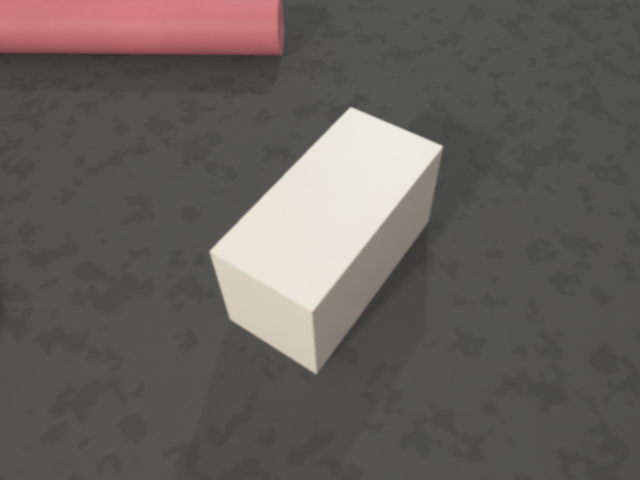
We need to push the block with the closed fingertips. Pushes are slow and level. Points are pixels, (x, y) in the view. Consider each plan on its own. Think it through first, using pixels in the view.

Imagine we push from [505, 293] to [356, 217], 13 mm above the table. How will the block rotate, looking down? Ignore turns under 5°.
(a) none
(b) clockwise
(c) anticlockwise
Center of mass: [334, 234]
Looking along the push, its line passes 14 mm right of the center of mass.
Pushing on the right turns it counterclockwise.
Answer: c

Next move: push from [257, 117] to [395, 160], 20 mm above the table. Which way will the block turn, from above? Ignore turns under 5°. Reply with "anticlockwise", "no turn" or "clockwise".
Center of mass: [334, 234]
Looking along the push, its line passes 37 mm left of the center of mass.
Pushing on the left turns it clockwise.
Answer: clockwise

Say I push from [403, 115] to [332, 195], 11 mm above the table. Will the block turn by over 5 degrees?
Center of mass: [334, 234]
Looking along the push, its line passes 14 mm right of the center of mass.
Pushing on the right turns it counterclockwise.
Answer: Yes

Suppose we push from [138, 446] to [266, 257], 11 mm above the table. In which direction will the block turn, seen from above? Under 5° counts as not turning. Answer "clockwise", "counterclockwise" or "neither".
Center of mass: [334, 234]
Looking along the push, its line passes 19 mm left of the center of mass.
Pushing on the left turns it clockwise.
Answer: clockwise

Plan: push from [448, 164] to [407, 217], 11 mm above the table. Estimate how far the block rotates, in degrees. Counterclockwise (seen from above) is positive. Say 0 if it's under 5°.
Center of mass: [334, 234]
Looking along the push, its line passes 13 mm left of the center of mass.
Pushing on the left turns it clockwise.
Answer: -8

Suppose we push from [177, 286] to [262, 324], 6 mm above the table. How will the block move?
Center of mass: [334, 234]
Looking along the push, its line passes 32 mm right of the center of mass.
Pushing on the right turns it counterclockwise.
Answer: It slides, and turns counterclockwise by about 20° (seen from above).
